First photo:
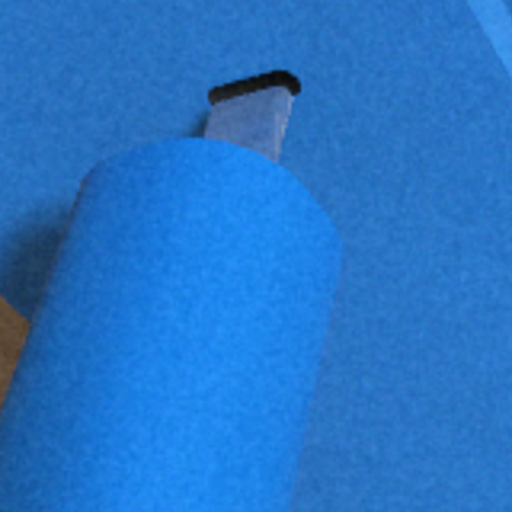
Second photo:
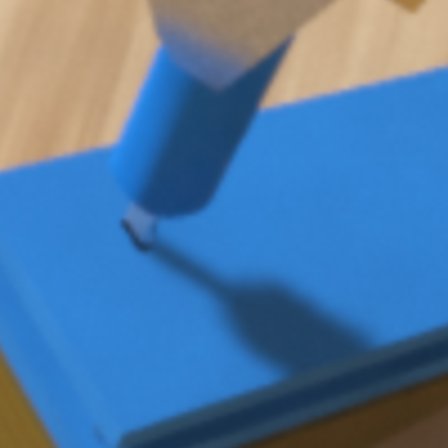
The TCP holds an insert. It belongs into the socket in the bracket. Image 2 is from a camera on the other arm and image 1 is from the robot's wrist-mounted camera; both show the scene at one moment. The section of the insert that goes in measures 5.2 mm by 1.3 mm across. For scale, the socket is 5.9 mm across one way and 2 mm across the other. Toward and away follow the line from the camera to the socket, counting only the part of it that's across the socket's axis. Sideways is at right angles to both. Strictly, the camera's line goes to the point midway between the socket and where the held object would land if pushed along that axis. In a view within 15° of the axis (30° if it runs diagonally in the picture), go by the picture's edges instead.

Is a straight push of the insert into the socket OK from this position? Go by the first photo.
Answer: Yes. It's lined up and straight, so guide it straight in.
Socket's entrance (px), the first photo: (254, 91)
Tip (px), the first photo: (252, 102)
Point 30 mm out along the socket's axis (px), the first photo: (136, 505)
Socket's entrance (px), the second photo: (135, 235)
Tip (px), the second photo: (137, 229)
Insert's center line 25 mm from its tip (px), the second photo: (198, 100)
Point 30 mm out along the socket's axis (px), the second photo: (210, 79)
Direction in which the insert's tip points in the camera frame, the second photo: [-0.33, 0.62, 0.71]
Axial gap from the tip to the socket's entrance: 1 mm
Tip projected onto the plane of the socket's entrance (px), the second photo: (134, 234)
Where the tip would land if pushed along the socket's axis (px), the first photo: (255, 90)
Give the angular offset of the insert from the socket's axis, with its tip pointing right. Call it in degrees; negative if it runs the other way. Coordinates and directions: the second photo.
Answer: 0
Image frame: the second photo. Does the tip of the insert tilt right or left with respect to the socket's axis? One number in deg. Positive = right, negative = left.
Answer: 0
